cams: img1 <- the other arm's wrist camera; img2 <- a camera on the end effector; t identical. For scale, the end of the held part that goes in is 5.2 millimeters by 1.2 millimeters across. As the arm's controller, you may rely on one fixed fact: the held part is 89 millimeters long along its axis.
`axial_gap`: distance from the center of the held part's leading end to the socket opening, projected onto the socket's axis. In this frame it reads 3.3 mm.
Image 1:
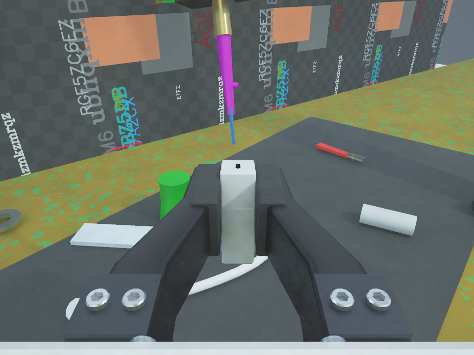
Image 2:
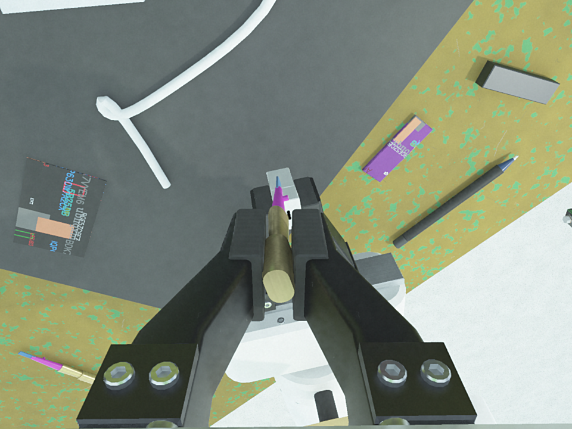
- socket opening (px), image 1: x=237, y=166
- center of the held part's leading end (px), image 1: x=233, y=143
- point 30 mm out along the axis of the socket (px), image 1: x=237, y=86
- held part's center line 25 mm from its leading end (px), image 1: x=228, y=85
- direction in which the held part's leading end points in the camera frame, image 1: [0.09, 0.97, 0.23]
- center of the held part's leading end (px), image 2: x=278, y=180
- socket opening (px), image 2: x=289, y=215
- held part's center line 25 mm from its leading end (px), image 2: x=278, y=200
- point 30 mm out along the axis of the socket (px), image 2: x=298, y=248
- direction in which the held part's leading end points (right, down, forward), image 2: [-0.02, -0.40, 0.91]
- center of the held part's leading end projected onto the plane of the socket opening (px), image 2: x=277, y=178
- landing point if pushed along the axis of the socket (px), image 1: x=233, y=151
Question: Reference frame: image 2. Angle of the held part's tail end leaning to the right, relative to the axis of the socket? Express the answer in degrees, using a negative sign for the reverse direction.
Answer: -5
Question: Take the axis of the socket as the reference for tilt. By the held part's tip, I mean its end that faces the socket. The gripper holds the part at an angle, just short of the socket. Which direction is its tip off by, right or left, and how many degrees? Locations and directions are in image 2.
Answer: Right, 5 degrees
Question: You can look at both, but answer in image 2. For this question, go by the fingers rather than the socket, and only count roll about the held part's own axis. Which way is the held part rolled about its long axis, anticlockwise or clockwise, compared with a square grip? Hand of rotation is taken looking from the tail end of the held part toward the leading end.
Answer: anticlockwise
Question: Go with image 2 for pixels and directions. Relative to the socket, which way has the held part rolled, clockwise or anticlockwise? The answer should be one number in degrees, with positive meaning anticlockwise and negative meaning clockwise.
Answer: 8
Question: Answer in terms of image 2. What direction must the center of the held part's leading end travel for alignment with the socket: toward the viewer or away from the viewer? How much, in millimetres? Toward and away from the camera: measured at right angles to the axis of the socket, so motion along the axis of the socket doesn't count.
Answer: 21.6 mm away
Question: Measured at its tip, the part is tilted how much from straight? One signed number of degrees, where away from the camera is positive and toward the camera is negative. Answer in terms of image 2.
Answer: +8°
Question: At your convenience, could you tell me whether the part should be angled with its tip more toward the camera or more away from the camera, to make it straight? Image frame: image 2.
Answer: Toward
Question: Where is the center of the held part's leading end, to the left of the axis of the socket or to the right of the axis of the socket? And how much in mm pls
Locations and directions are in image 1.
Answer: 1.7 mm left
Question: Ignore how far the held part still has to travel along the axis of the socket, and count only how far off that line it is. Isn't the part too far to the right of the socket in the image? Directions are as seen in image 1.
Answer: No
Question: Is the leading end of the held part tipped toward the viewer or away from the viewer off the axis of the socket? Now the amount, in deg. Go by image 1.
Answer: 7° toward
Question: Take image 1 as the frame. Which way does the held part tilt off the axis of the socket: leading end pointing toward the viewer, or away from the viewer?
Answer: toward
